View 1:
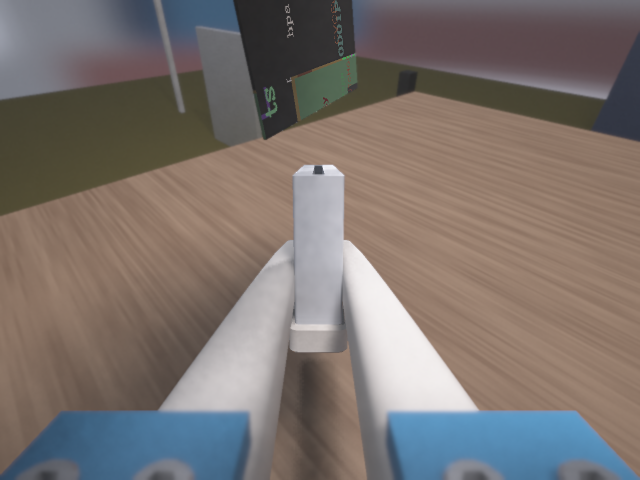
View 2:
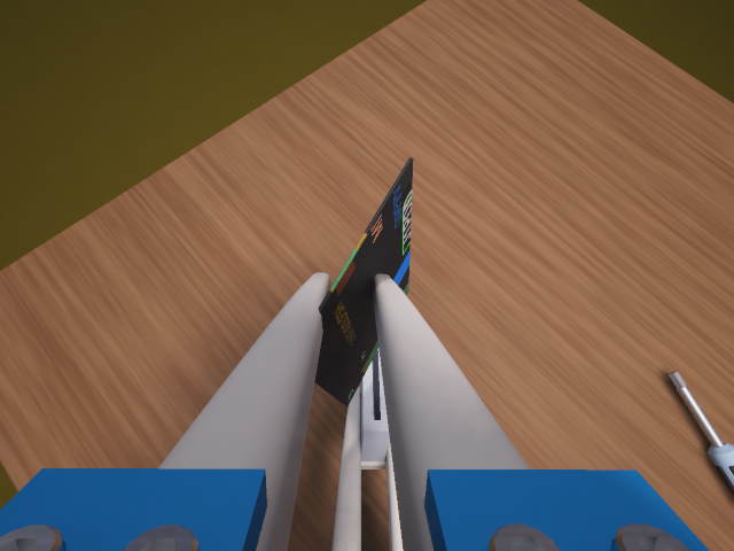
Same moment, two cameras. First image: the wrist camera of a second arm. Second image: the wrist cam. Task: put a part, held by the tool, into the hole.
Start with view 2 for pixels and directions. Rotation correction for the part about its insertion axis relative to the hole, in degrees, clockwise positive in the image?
-29.5

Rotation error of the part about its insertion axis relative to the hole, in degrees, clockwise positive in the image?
+29.5

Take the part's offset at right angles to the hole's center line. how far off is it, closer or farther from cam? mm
closer, 3.9 mm

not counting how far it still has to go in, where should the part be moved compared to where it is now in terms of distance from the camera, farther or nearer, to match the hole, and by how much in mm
farther, 3.9 mm

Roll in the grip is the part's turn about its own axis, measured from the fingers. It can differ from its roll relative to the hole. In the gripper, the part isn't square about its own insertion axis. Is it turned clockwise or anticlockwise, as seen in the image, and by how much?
clockwise, 28.3°

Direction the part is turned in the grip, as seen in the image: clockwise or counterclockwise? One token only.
clockwise

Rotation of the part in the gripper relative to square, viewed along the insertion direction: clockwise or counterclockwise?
Clockwise

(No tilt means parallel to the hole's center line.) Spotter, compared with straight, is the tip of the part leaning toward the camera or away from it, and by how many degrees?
Away from the camera, 19.8°

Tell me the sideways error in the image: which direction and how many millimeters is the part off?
Right, 0.9 mm

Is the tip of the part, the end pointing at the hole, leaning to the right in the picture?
Yes

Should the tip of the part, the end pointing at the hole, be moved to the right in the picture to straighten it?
No

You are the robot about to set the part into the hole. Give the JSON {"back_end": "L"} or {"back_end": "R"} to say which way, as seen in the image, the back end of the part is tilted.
{"back_end": "L"}
